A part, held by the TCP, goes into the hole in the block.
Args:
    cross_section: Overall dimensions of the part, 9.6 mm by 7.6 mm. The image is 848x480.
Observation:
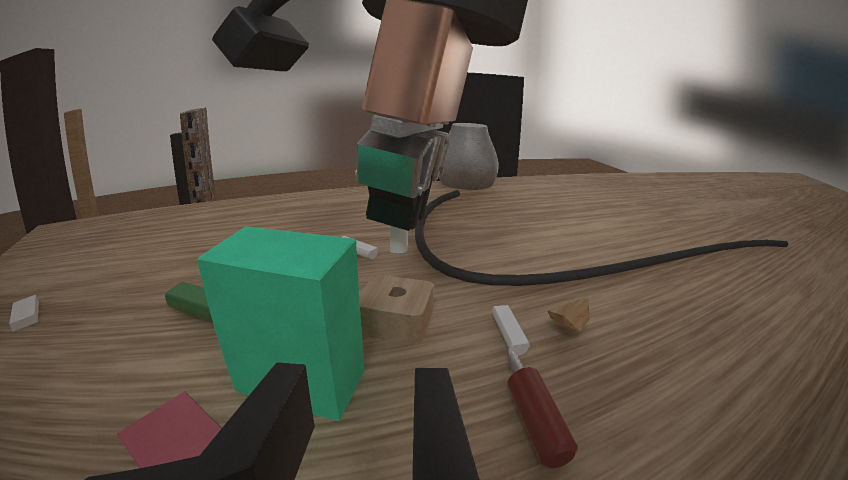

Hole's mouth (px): (396, 291)
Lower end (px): (397, 250)
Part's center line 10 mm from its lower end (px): (398, 230)
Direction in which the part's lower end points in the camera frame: [-0.03, 0.95, 0.31]
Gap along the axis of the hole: 20.8 mm
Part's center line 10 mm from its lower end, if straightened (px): (397, 231)
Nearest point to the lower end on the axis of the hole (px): (395, 253)
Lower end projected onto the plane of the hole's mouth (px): (397, 287)

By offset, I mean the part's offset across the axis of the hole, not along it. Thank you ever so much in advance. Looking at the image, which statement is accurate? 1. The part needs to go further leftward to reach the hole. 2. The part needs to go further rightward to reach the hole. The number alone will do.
1

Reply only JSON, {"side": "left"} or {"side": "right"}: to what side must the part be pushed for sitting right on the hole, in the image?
{"side": "left"}

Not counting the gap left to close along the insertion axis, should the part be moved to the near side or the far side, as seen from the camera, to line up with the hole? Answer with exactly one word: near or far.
near

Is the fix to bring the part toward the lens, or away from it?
Toward the lens, 4.0 mm.

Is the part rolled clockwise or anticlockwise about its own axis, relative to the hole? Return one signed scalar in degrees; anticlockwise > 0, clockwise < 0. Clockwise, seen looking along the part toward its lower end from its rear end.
0

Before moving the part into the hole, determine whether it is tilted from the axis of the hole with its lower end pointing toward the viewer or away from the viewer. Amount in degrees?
Toward, 4°

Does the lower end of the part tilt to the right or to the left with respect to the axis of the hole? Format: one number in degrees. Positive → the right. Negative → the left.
-1
